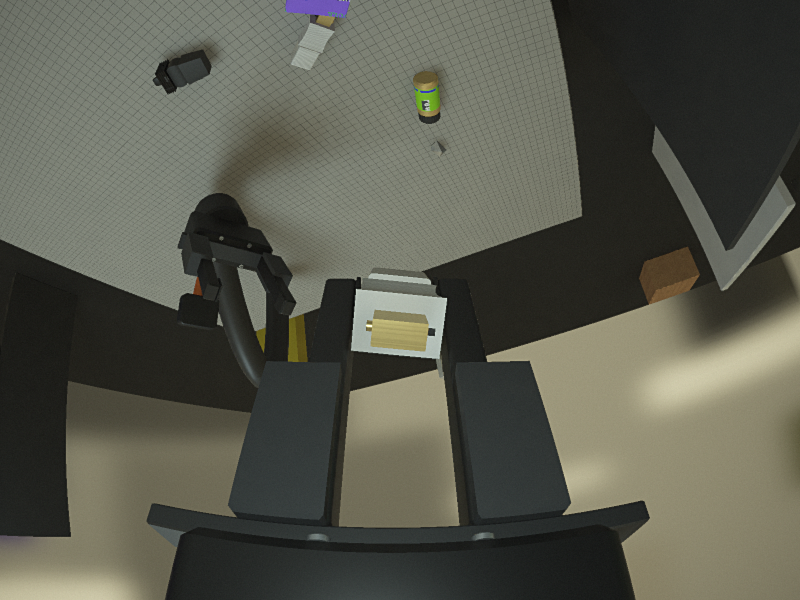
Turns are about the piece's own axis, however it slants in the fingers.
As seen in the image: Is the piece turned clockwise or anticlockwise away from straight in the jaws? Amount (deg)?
Clockwise, 6°

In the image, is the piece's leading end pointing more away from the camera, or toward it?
Away

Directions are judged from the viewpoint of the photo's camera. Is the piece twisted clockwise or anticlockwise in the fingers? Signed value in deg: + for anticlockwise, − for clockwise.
-6

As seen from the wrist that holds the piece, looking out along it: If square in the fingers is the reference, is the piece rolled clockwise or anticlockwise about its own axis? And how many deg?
Clockwise, 6°

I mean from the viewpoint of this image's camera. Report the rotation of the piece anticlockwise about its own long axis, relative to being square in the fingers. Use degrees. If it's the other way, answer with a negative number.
-6
